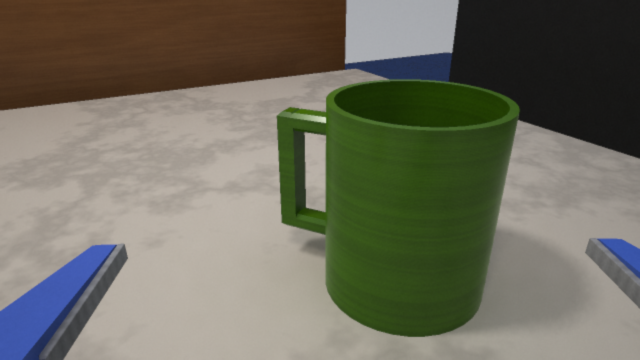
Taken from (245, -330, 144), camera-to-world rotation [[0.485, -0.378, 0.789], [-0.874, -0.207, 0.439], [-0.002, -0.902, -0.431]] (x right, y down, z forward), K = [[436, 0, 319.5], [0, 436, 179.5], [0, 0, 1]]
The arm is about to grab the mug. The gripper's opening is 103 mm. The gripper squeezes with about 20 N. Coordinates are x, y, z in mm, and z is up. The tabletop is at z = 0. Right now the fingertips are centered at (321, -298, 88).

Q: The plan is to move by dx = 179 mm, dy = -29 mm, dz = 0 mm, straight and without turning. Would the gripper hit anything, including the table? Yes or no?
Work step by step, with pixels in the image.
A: Path of the gripper's tip: (358, 247) to (552, 90)
Height above the table: 88 mm to 88 mm
After 94 mm, a finger hits the mug at (359, 132).
Answer: Yes

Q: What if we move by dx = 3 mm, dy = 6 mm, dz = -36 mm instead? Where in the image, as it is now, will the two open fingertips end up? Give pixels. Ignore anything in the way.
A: (147, 350) and (526, 344)

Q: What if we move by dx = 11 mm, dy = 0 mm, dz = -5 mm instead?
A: (168, 243) and (581, 238)

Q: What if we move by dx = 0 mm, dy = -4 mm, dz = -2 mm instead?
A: (140, 264) and (602, 258)

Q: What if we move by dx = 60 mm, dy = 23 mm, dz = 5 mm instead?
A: (221, 132) and (515, 129)

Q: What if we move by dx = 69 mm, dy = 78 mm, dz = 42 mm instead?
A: (118, 13) and (385, 12)
